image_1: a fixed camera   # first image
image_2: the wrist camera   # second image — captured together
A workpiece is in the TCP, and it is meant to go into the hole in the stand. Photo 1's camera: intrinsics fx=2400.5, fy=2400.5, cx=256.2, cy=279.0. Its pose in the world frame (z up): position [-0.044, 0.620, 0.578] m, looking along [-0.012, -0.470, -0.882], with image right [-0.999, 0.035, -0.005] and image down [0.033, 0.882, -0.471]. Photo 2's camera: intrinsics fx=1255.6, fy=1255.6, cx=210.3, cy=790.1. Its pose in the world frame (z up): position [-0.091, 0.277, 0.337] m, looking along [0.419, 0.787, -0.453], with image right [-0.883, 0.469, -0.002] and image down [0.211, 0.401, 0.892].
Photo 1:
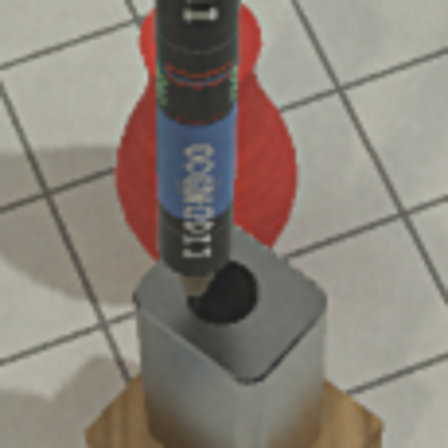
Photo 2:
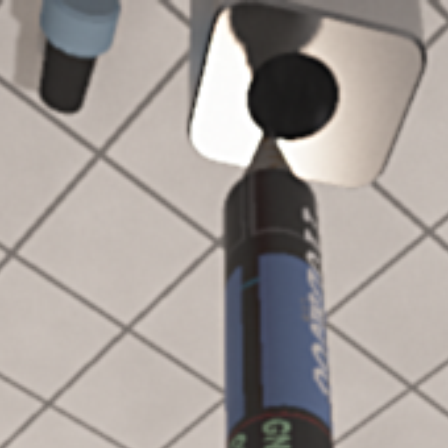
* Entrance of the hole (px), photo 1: [222, 291]
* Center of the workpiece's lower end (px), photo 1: [194, 301]
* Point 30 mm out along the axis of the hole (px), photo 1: [219, 218]
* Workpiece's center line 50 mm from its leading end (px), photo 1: [195, 159]
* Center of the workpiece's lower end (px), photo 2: [267, 131]
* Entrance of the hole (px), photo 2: [292, 98]
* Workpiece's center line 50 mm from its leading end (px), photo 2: [275, 342]
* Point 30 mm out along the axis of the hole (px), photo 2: [297, 230]
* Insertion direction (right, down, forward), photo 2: [0.00, -0.89, 0.45]
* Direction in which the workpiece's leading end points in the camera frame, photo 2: [0.00, -0.86, 0.51]
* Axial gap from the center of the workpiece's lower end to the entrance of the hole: 1 mm
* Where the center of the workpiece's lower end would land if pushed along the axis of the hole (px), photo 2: [266, 126]
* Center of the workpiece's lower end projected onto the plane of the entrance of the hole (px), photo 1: [194, 303]
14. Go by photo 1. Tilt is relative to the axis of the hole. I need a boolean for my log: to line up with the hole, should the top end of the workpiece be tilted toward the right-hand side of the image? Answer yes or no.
no
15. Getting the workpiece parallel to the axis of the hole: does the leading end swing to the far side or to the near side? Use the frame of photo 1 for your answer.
Far side
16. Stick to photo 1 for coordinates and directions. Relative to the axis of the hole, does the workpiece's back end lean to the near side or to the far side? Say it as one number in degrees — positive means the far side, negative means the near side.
3.4
